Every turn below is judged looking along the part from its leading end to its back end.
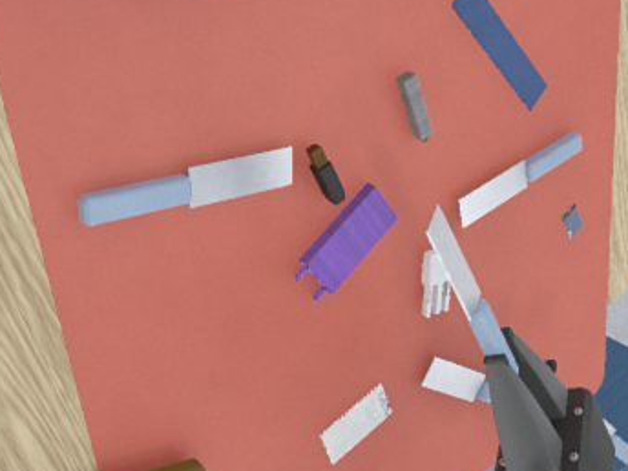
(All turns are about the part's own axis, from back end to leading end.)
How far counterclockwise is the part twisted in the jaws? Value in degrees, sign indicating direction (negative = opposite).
-3
